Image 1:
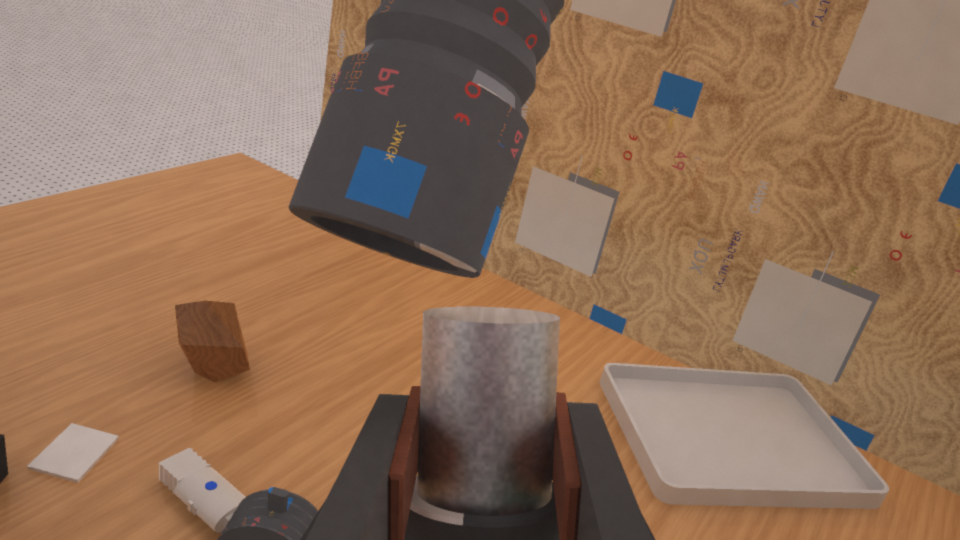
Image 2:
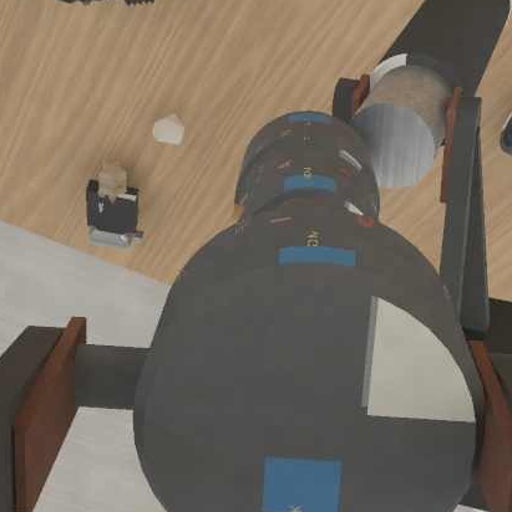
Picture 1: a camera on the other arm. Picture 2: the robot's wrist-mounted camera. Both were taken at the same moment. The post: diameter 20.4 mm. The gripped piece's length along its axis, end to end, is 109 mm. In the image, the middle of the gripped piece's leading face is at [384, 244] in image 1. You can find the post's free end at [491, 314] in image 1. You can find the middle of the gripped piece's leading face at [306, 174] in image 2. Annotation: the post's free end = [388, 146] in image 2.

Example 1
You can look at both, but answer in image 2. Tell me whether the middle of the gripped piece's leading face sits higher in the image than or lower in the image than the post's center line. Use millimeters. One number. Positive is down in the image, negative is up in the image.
4.6

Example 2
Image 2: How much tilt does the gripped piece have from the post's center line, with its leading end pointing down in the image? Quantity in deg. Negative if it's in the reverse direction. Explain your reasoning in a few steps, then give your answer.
Leading end at [306, 174]
50 mm back along its center line: [307, 254]
If it were straight, that would be at [223, 290]
The difference has a component of 41.6 px up in the image
At about 5.03 px/mm, that's 41.6 / 5.03 = 8.3 mm
Its back end leans asin(8.3 / 50) = 10° that way, so its leading end points down in the image
Answer: 10

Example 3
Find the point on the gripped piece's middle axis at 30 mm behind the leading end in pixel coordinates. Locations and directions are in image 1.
[453, 52]

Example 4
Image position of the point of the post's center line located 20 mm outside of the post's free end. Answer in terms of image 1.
[497, 179]

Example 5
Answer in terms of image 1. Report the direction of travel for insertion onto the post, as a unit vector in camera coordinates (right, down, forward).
[-0.04, 1.00, 0.06]

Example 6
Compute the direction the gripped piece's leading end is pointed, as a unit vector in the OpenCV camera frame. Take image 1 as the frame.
[-0.32, 0.94, -0.11]

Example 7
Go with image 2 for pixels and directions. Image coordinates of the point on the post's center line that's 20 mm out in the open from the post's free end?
[367, 184]

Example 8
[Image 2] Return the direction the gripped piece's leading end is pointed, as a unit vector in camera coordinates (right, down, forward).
[0.01, -0.28, 0.96]

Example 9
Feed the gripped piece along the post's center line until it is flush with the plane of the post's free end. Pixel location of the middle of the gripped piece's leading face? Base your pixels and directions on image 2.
[319, 156]

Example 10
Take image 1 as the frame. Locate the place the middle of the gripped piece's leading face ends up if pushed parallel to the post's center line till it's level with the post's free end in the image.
[382, 314]
